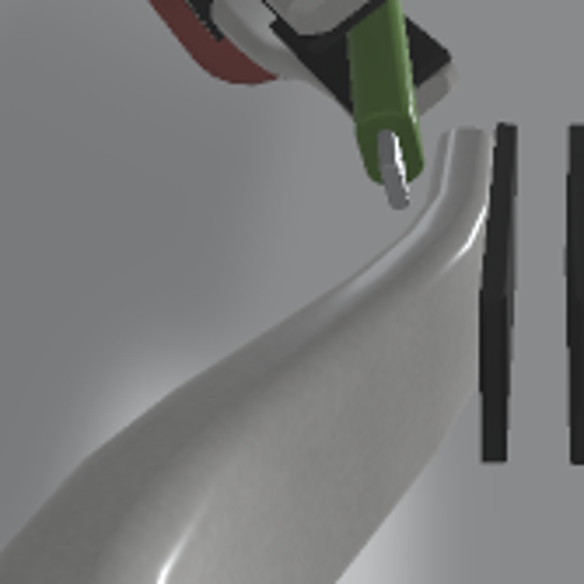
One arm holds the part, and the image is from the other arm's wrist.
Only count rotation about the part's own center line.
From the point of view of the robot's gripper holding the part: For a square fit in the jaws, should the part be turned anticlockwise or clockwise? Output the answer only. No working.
clockwise
